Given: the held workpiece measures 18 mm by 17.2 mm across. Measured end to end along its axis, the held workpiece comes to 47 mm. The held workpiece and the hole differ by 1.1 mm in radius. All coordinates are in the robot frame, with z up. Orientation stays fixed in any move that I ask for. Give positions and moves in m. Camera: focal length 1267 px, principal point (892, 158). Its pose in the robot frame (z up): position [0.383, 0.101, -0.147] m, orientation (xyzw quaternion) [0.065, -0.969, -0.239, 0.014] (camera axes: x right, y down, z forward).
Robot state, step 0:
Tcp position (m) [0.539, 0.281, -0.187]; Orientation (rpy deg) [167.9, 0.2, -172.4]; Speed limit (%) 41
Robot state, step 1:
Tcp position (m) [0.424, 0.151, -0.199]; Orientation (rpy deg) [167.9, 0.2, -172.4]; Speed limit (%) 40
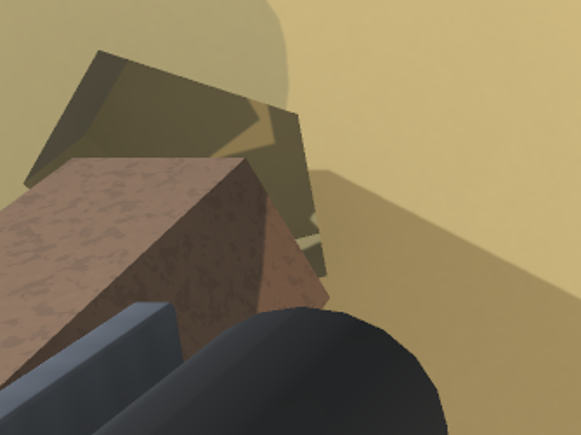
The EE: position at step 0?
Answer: [0.539, 0.281, -0.187]

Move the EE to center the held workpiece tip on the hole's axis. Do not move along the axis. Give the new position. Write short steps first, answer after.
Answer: Now at [0.424, 0.151, -0.199]
Move by [0.001, -0.003, 0.000]
x: 0.424 + 0.001 = 0.425
y: 0.151 - 0.003 = 0.148
z: -0.199 + 0.000 = -0.199
Final answer: [0.425, 0.148, -0.199]

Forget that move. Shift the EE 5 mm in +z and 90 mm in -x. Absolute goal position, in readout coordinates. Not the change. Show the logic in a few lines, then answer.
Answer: Now at [0.424, 0.151, -0.199]
Move by [-0.090, 0.000, 0.005]
x: 0.424 - 0.090 = 0.334
y: 0.151 + 0.000 = 0.151
z: -0.199 + 0.005 = -0.194
Final answer: [0.334, 0.151, -0.194]
